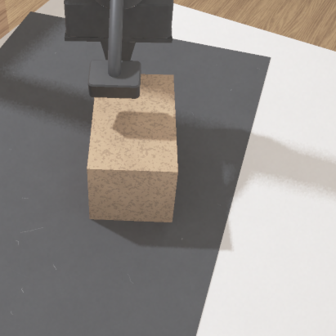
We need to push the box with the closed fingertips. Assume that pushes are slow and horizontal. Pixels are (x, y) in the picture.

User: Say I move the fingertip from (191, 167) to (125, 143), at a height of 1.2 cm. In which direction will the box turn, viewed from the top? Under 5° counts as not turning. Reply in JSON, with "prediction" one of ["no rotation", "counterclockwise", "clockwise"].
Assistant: {"prediction": "counterclockwise"}
